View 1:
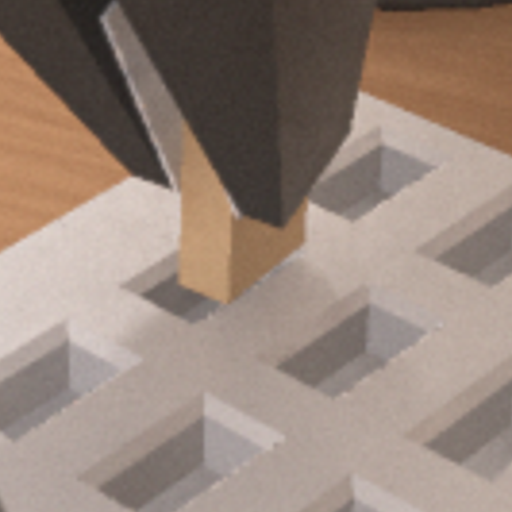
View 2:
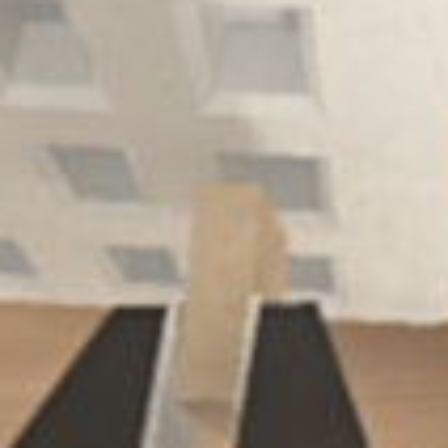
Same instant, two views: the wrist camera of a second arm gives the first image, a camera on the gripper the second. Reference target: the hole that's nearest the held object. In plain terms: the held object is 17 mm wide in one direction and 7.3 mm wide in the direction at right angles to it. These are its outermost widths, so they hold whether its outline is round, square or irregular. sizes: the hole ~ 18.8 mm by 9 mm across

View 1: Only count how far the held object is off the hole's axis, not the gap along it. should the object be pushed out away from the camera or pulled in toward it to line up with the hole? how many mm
pushed out away from the camera, 1.9 mm
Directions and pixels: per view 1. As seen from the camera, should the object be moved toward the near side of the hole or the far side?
far
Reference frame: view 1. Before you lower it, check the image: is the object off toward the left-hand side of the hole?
No
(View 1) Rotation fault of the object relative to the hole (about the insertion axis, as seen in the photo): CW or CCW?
CCW
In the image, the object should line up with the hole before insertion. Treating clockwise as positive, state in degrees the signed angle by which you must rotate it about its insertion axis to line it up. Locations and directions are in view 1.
+5°
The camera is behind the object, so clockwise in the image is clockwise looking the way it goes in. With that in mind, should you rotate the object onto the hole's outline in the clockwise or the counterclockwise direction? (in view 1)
Rotate it in the clockwise direction.
